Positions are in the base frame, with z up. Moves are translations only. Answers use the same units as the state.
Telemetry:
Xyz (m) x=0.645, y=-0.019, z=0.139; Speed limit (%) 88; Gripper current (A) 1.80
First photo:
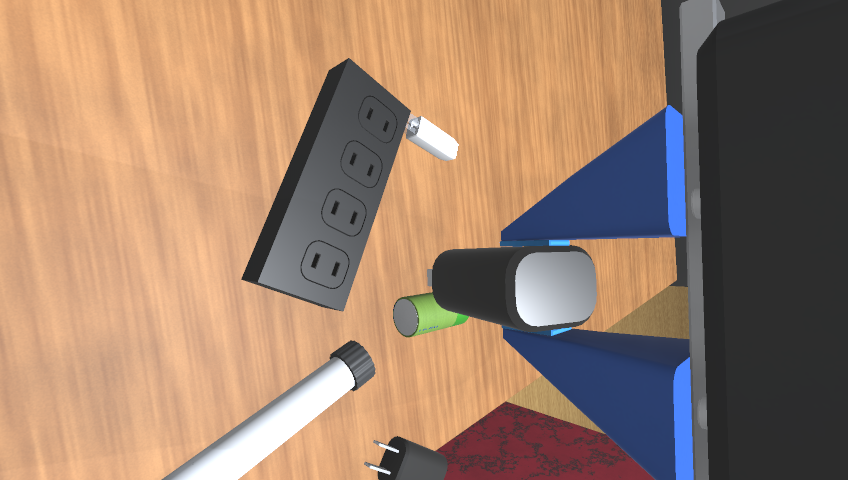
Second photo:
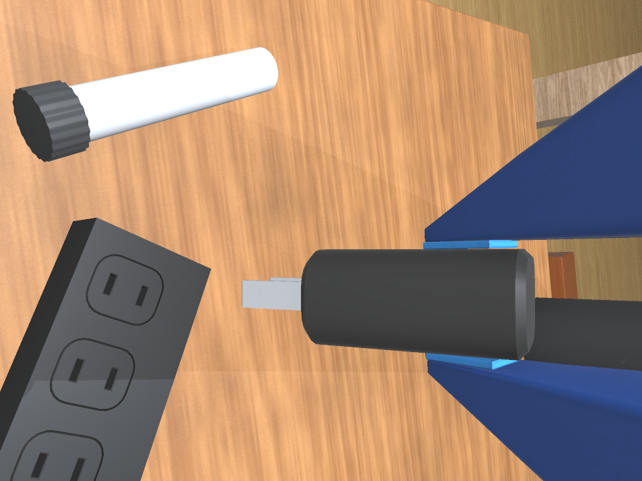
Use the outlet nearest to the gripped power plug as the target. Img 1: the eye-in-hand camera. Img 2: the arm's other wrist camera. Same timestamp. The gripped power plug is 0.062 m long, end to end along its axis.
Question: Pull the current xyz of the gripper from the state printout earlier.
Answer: x=0.645, y=-0.019, z=0.139
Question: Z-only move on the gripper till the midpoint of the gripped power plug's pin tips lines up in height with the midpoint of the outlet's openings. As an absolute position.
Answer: x=0.645, y=-0.019, z=0.059
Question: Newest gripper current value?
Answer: 1.80 A
